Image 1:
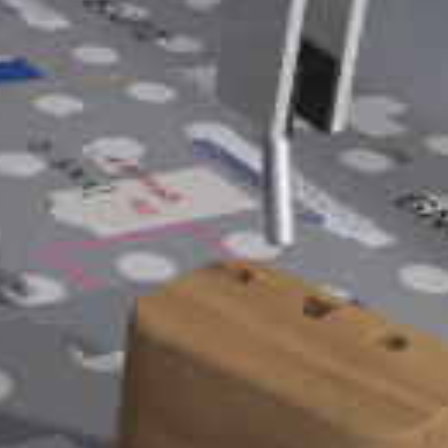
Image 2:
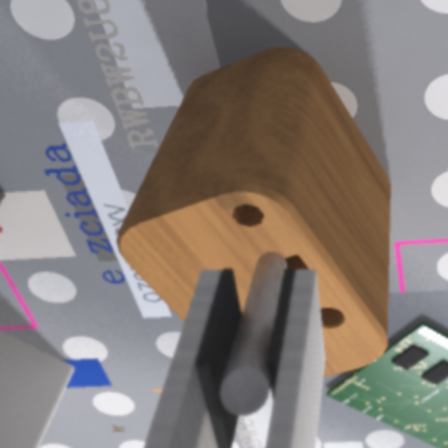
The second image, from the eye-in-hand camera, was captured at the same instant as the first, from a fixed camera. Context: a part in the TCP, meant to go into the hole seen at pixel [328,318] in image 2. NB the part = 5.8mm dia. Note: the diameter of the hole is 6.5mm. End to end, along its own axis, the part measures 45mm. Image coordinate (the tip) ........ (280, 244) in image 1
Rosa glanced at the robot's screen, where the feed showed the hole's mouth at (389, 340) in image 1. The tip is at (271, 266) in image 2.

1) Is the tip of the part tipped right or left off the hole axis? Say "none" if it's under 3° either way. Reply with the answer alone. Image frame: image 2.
none
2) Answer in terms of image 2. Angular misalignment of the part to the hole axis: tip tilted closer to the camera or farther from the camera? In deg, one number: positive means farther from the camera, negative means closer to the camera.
33
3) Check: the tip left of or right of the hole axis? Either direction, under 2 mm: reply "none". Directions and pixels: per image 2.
Left
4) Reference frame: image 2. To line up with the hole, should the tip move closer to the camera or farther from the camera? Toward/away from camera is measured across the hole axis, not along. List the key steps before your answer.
Image 2: tip at (271, 266), hole at (328, 318)
Image 1: tip at (280, 244), hole at (389, 340)
Let g be the gap along the axis, d the offset away from image 2's camera, and s the offset to the right in image 2
s ≈ -13.2 mm
In image 2 it looks -8.1 mm out along the axis: 0.81 g + 0.58 d + 0.03 s = -8.1
In image 1 it looks 14.1 mm out along the axis: 0.88 g - 0.41 d + 0.24 s = 14.1
Solving: g = 8.1 mm, d = -24.6 mm
=> Farther
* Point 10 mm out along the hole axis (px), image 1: (399, 293)
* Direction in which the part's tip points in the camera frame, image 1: [0.05, 1.00, -0.01]
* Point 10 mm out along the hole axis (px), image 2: (324, 360)
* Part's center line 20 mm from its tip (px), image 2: (262, 308)
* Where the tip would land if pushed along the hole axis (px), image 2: (278, 233)
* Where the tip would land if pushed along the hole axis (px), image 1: (274, 281)
